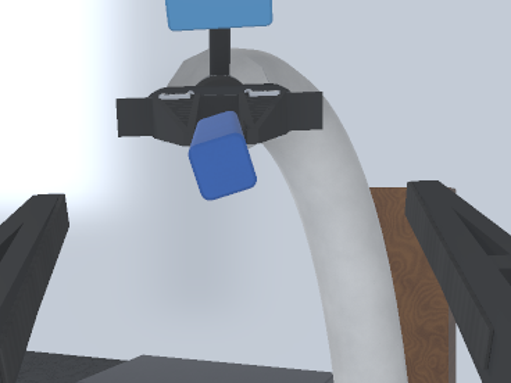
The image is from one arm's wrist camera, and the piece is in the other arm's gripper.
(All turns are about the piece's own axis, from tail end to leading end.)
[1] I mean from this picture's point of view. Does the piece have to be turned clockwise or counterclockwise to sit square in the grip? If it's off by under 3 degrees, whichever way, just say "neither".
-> Clockwise
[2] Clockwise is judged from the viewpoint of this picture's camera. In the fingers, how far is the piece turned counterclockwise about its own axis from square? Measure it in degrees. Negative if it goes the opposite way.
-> +15
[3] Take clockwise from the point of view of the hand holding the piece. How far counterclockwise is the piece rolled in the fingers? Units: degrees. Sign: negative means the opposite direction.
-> -15
